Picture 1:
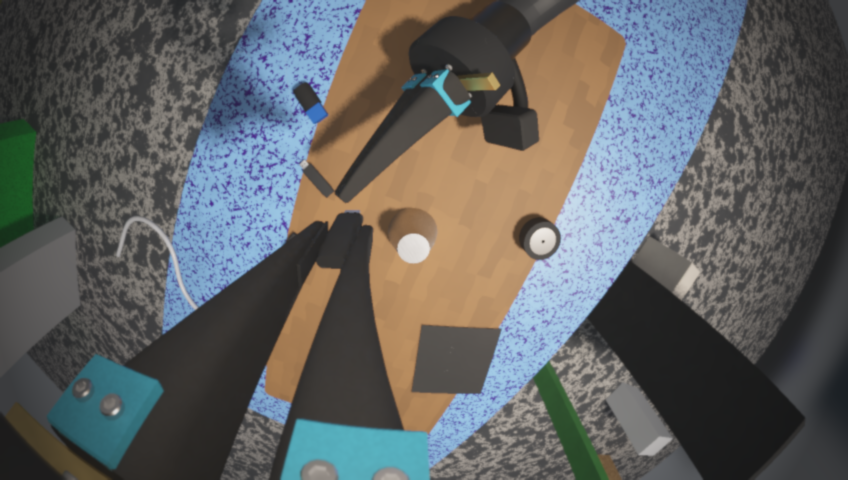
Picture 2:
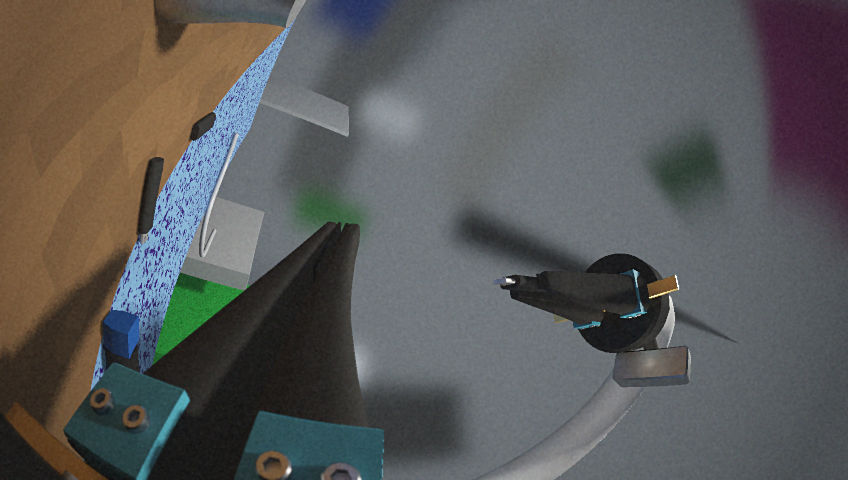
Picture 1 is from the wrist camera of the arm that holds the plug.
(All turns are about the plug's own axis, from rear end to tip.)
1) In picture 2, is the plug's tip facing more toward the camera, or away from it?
toward
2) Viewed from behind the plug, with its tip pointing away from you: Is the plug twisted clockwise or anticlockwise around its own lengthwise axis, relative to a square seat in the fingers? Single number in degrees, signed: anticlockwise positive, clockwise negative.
6
